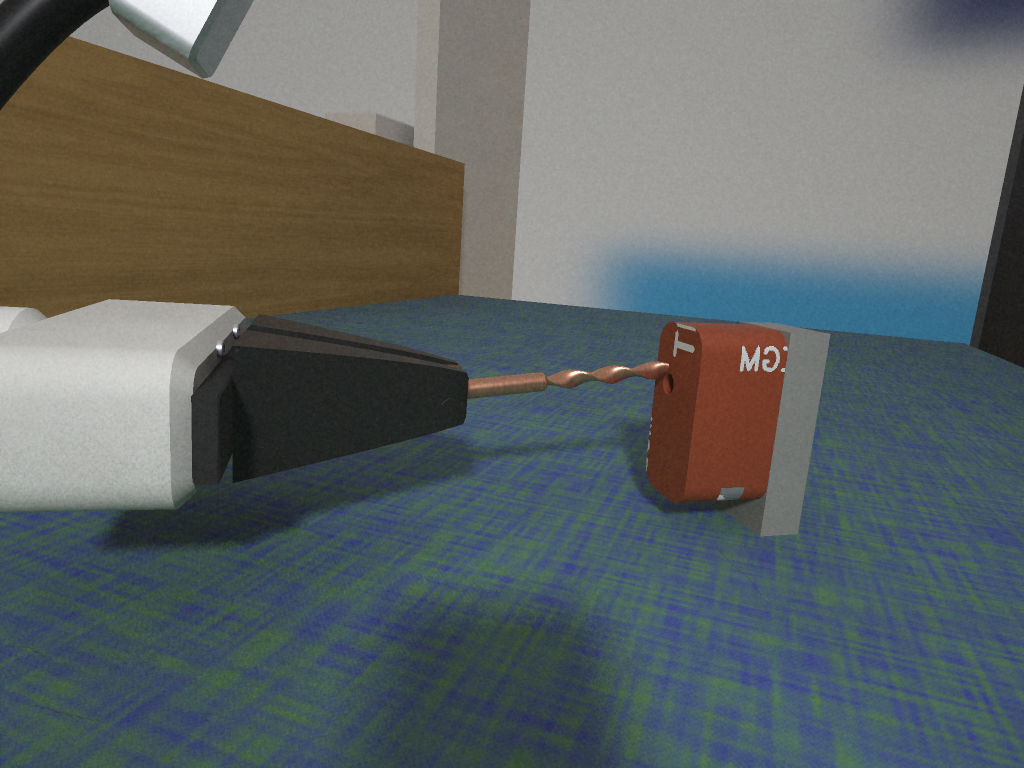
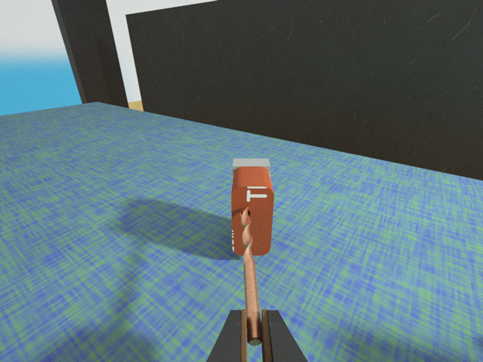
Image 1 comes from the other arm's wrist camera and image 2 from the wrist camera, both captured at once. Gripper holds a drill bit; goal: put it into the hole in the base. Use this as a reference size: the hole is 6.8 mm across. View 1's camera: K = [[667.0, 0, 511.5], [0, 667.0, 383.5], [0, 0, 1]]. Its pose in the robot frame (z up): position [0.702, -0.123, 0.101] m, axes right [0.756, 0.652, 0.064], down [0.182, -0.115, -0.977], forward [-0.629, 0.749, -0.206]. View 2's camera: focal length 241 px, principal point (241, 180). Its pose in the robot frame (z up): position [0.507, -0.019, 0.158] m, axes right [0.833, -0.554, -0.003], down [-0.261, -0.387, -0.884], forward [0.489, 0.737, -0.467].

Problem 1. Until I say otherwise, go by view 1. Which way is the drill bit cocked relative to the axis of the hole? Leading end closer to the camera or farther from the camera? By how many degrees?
farther, 1.3°
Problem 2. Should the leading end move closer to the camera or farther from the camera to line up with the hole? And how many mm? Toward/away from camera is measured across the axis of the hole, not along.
farther, 1.0 mm
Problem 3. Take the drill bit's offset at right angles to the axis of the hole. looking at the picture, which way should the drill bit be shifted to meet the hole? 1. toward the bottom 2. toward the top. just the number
1
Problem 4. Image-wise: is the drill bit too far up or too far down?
Too far up
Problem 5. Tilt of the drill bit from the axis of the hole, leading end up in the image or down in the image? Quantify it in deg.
up, 5.9°
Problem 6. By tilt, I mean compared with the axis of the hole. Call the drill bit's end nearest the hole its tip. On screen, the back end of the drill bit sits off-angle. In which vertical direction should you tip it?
Up
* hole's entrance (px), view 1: (668, 383)
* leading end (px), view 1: (665, 369)
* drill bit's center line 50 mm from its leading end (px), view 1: (538, 382)
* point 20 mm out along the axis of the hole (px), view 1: (618, 383)
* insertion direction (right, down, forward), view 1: [0.96, 0.01, 0.27]
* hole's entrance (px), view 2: (245, 213)
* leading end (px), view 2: (245, 209)
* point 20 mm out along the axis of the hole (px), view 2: (245, 231)
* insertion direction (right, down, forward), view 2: [0.01, -0.47, 0.88]
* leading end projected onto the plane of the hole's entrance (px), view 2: (245, 207)
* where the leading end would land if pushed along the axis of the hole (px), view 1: (669, 369)
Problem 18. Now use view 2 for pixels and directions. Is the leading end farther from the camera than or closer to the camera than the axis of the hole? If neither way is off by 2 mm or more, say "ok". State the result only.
closer
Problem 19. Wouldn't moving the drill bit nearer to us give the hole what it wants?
No
